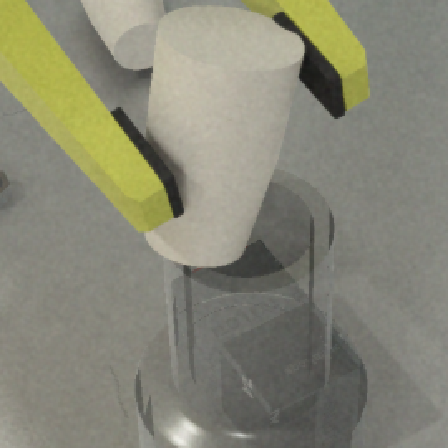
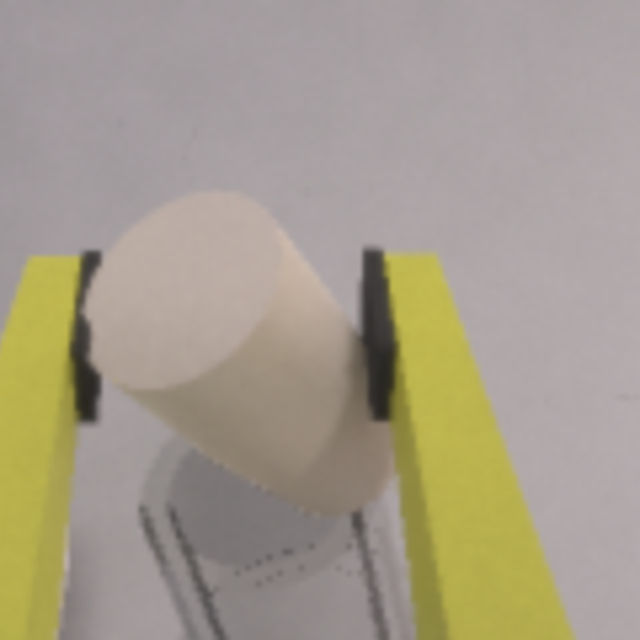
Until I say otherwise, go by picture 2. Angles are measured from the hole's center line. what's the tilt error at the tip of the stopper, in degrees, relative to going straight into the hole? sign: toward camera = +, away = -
-6°
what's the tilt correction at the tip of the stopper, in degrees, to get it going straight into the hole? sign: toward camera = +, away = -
+6°
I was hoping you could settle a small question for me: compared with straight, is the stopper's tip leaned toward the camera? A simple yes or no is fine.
No
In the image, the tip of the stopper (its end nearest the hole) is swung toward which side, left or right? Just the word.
right
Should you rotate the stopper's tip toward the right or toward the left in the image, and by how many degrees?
Toward the left, 19°
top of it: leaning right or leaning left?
left
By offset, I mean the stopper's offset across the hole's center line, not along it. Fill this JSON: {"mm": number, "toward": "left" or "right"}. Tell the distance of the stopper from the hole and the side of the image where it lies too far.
{"mm": 10.6, "toward": "right"}
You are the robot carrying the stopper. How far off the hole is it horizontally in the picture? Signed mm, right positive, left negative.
+10.6 mm
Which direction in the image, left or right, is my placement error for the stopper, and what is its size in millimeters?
Right, 10.6 mm
